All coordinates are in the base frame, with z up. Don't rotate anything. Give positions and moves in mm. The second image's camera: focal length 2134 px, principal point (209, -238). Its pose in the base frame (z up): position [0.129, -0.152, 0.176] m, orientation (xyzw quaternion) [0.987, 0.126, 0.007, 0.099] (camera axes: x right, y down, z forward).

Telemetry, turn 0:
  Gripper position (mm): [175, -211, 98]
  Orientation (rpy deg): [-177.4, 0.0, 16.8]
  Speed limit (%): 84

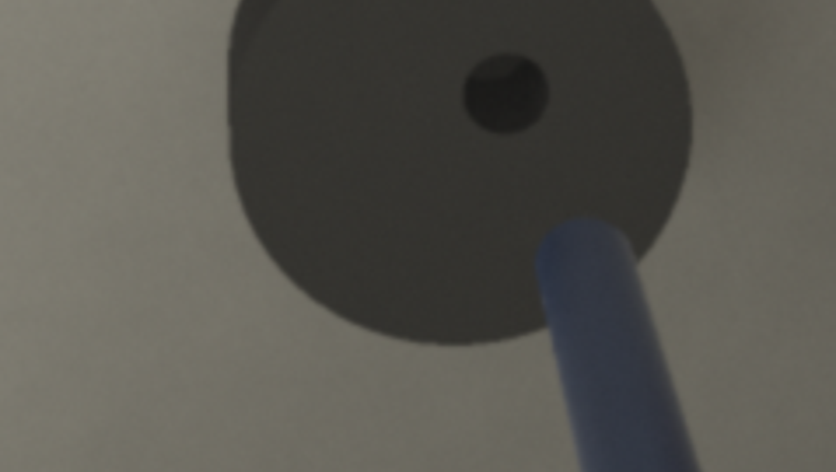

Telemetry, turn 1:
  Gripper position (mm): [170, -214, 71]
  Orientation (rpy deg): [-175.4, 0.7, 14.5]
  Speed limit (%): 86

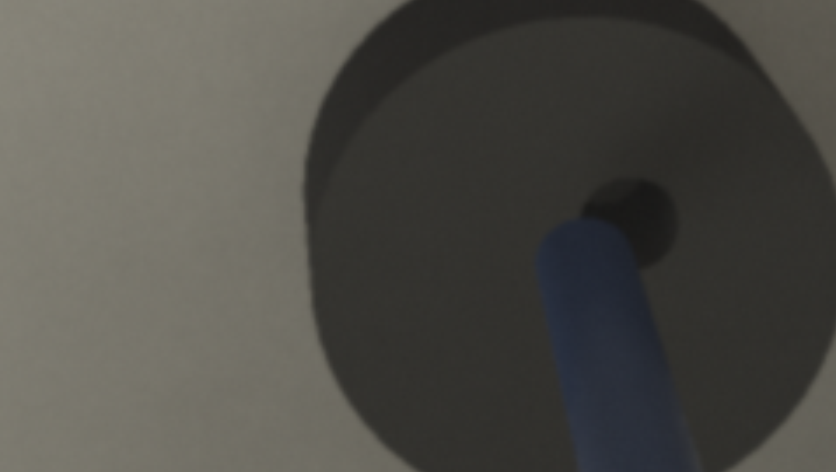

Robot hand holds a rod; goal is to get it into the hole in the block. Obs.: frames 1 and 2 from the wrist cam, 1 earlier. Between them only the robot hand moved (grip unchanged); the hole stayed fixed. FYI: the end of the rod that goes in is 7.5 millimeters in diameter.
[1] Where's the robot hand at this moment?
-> [170, -214, 71]
